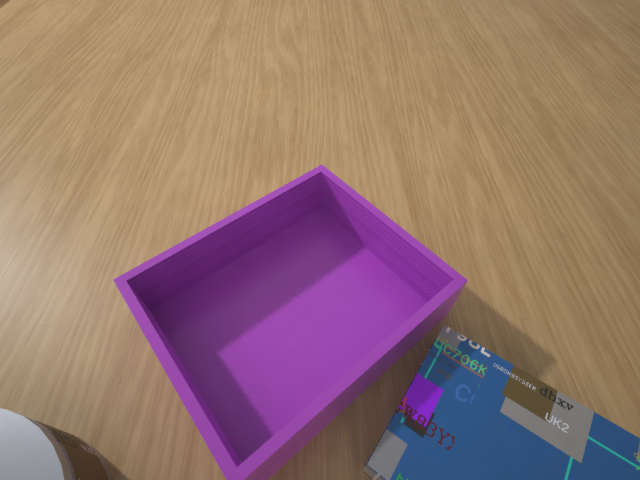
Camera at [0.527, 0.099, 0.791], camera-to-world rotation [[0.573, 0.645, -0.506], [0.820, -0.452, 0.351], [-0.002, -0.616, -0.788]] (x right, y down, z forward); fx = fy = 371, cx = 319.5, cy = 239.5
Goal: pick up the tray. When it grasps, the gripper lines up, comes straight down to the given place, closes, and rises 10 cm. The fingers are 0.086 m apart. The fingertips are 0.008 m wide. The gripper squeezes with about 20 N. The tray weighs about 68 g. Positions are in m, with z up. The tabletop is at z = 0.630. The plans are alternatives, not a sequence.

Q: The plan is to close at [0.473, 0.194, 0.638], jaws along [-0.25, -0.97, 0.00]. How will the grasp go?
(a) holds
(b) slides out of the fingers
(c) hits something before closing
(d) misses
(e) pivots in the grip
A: a

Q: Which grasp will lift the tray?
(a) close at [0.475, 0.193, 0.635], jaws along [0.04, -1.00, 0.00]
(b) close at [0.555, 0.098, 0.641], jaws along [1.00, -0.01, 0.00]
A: (a)
